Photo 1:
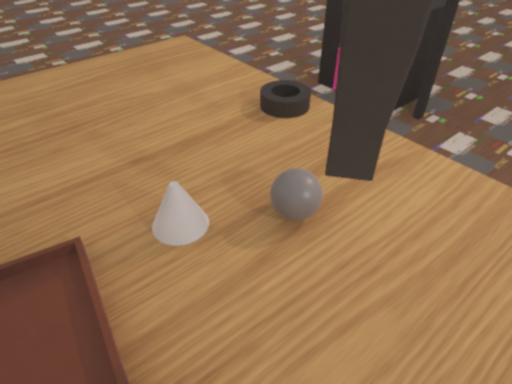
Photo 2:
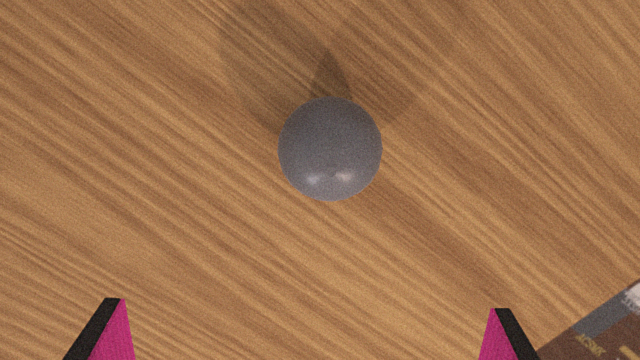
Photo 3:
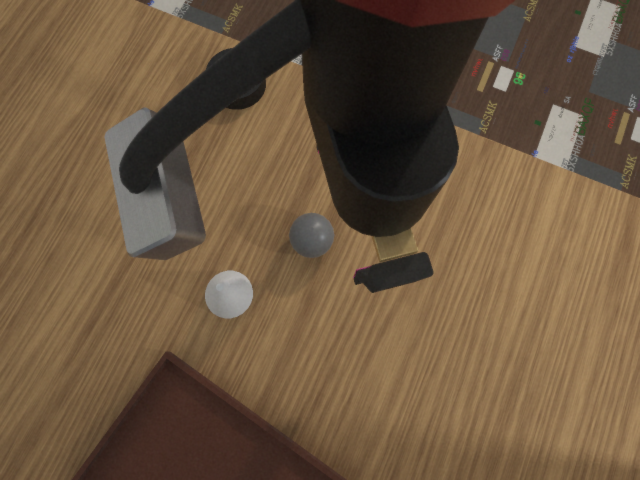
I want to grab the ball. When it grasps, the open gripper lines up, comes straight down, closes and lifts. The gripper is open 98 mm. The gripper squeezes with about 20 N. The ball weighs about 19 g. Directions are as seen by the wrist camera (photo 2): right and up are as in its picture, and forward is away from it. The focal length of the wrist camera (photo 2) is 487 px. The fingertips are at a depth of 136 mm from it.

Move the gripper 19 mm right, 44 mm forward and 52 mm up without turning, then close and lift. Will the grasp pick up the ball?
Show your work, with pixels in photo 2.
Open fingertips: (229, 152) and (495, 160)
Their height above the table: 23 mm
Way in: clear.
The fingers overlap it by 16 mm from their tips.
Width at the pads: 37 mm
Once gripped, the pads press on it about 10° from head-on.
Weight: about 19 g
Center of mass: (329, 149), 1 mm horizontally from the middle of where it's gripped
The pads can hold that.
Answer: Yes.

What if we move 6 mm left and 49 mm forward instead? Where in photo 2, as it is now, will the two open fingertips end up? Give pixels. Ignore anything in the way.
(165, 291) and (424, 298)

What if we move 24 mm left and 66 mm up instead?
(43, 92) and (395, 104)
